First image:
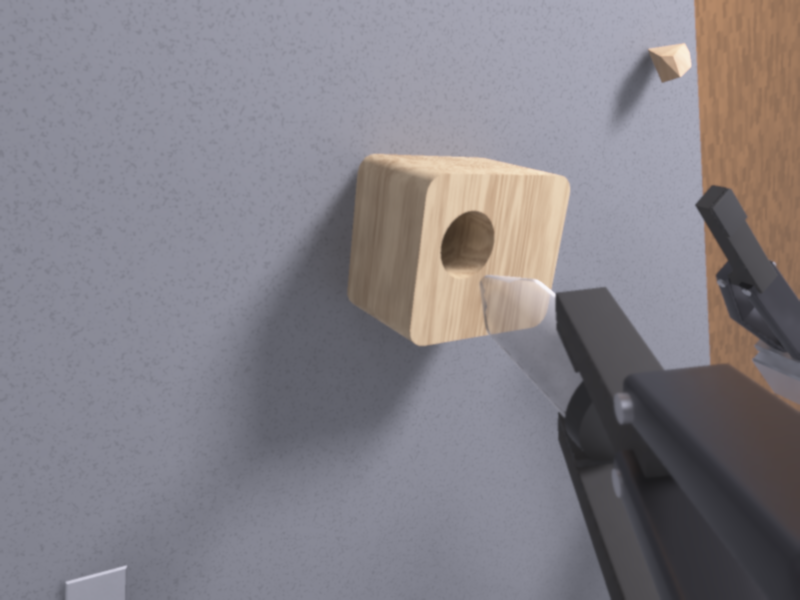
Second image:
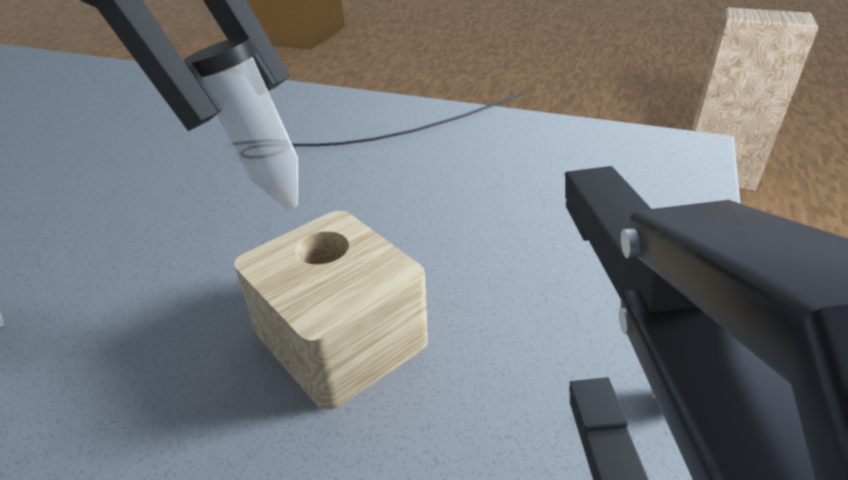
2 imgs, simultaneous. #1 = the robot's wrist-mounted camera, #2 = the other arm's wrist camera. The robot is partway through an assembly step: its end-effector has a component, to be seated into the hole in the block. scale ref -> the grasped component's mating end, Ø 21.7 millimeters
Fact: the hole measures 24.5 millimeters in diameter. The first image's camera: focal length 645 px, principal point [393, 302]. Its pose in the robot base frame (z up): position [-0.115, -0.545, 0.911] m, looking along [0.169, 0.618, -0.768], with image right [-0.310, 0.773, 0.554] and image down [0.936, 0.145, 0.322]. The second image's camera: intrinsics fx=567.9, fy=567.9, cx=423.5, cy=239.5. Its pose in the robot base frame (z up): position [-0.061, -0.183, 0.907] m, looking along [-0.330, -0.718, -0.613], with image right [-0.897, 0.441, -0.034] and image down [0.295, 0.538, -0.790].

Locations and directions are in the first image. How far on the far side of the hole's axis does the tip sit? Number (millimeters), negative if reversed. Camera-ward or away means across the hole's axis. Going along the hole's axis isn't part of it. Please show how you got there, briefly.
The first image: tip at [486, 282], hole at [468, 245]
The second image: tip at [292, 206], hole at [322, 247]
Let g be the gap along the axis, d the offset away from the first image's camera, and s the offset downward in the first image
s ≈ 9.0 mm
In the first image it looks 10.0 mm out along the axis: 0.69 g + 0.72 d - 0.02 s = 10.0
In the second image it looks 20.1 mm out along the axis: 0.79 g - 0.6 d - 0.06 s = 20.1
Solving: g = 21.3 mm, d = -6.3 mm
Answer: -6.3

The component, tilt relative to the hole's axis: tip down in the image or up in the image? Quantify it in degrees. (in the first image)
Up, 12°

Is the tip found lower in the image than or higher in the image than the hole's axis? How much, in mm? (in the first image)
Lower, 9.0 mm

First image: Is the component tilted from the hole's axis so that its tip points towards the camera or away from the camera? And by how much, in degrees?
Away, 9°

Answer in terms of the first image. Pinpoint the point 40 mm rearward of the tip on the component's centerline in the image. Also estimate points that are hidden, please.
[555, 347]

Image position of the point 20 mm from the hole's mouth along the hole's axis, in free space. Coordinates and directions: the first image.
[507, 260]

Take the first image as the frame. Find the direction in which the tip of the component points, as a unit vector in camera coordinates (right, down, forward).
[-0.34, -0.46, 0.82]

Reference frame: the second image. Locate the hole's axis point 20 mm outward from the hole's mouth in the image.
[315, 211]

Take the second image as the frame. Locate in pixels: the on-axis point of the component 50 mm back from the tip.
[240, 99]

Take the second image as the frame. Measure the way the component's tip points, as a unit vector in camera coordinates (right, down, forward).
[0.28, 0.80, 0.53]

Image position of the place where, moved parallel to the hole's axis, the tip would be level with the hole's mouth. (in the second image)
[300, 244]

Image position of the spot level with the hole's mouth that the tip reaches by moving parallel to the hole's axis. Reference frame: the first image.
[445, 264]
